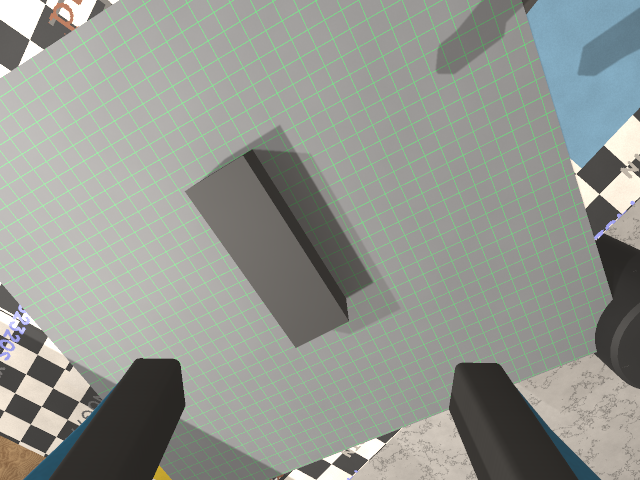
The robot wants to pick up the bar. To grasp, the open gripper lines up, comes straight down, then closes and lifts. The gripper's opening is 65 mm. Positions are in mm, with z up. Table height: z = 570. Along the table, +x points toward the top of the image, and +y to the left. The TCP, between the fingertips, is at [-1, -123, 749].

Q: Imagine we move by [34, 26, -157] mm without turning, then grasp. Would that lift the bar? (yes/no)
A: no

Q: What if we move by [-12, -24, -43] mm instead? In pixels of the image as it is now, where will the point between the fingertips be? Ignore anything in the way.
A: [385, 331]

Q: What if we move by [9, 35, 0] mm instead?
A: [169, 353]

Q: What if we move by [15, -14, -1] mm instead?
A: [377, 327]
